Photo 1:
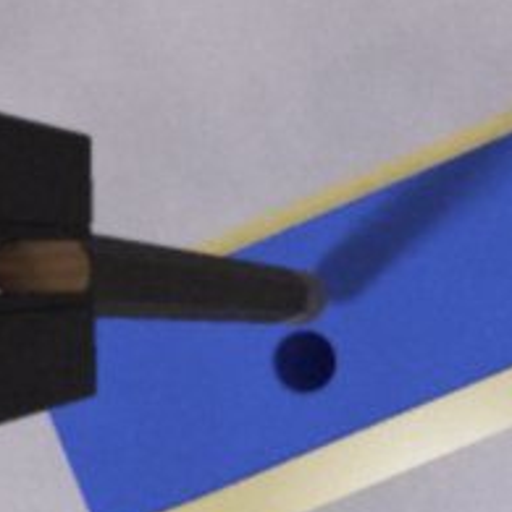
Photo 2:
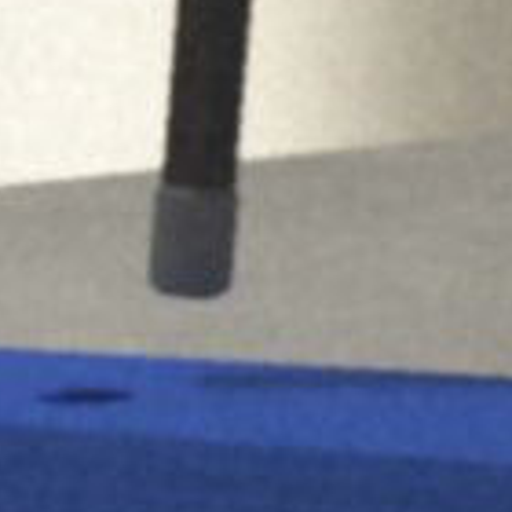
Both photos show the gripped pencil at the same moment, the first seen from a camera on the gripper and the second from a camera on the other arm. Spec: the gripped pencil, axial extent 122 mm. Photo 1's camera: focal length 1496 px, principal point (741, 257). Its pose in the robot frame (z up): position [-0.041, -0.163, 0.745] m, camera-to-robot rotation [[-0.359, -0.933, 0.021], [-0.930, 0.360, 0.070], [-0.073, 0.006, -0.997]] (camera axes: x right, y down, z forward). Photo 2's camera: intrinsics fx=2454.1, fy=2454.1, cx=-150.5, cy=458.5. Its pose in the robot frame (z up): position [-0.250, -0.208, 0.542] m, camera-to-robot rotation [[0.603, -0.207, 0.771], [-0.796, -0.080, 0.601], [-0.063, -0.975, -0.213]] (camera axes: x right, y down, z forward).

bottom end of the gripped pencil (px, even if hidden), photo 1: (301, 297)
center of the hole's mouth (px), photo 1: (304, 361)
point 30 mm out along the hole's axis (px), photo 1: (233, 376)
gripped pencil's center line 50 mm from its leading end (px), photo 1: (206, 287)
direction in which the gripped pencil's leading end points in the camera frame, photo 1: [-0.04, 0.05, 1.00]
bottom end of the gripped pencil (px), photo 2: (188, 292)
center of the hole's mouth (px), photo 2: (90, 393)
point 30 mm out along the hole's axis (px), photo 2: (78, 119)
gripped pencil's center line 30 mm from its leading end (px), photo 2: (212, 17)
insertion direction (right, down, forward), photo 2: [0.06, 0.98, 0.21]
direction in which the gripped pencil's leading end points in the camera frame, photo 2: [-0.05, 0.96, 0.28]
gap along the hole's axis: 10.0 mm
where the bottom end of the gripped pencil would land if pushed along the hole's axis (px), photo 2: (191, 381)
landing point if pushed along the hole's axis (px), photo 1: (322, 295)

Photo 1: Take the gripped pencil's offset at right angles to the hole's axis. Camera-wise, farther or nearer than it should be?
Nearer

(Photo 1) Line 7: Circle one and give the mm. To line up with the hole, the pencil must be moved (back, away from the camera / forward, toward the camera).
Back, away from the camera, 4.9 mm

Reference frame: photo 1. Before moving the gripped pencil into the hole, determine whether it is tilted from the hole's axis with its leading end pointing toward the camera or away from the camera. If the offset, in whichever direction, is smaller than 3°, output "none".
away

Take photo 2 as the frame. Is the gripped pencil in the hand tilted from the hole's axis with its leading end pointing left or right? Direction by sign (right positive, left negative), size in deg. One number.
-7

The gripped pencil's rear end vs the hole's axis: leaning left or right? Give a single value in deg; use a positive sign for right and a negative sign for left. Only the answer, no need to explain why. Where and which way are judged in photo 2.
+7
